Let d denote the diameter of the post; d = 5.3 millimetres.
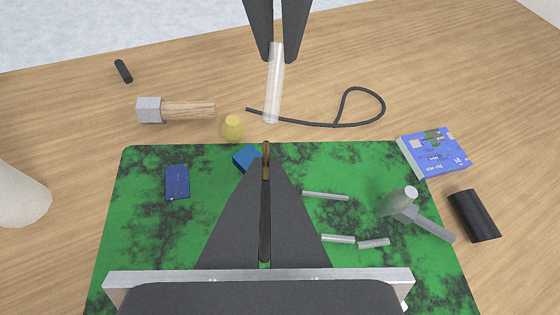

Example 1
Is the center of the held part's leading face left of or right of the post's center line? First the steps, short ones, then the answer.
Leading end at (269, 122), post at (266, 141)
Gap along the axis ≈ 10.3 mm
Pushed straight on, it lands at (269, 137)
Its miss has a component of 3.2 px right
Scale that way ≈ 1.59 px/mm
Offset = 3.2 / 1.59 = 2.0 mm
Answer: Right
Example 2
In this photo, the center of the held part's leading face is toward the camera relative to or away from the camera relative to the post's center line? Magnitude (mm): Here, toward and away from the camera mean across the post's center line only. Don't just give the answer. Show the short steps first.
Leading end at (269, 122), post at (266, 141)
Gap along the axis ≈ 10.3 mm
Pushed straight on, it lands at (269, 137)
Its miss has a component of 4.3 px away from the camera
Scale that way ≈ 0.65 px/mm
Offset = 4.3 / 0.65 = 6.6 mm
Answer: Away, 6.6 mm
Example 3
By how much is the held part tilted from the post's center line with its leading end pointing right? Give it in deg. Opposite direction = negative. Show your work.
Leading end at (269, 122)
30 mm back along its center line: (275, 71)
If it were straight, that would be at (270, 71)
The difference has a component of 5.1 px right
At about 1.75 px/mm, that's 5.1 / 1.75 = 2.9 mm
Its tail end leans asin(2.9 / 30) = 6° that way, so its leading end points left
Answer: -6
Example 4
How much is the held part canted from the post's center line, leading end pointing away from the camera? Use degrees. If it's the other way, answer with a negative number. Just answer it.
-8
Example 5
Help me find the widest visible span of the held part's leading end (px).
16 px
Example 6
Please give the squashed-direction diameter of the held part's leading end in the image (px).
3 px
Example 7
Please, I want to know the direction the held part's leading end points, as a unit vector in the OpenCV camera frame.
[-0.13, 0.93, 0.34]
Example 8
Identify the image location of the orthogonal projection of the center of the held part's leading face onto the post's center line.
(266, 125)
